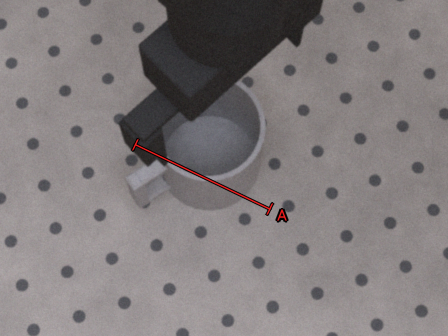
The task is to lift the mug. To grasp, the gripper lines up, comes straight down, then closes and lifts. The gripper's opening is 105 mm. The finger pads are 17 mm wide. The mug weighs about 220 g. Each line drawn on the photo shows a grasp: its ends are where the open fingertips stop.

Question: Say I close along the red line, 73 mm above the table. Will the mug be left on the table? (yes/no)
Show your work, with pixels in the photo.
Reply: Open fingertips: (135, 144) and (269, 209)
Way in: clear.
The fingers overlap it by 18 mm from their tips.
Width at the pads: 48 mm
Once gripped, the pads press on it head-on.
Weight: about 220 g
Center of mass: (202, 151), 27 mm horizontally from the middle of where it's gripped
The pads can hold that.
Answer: no
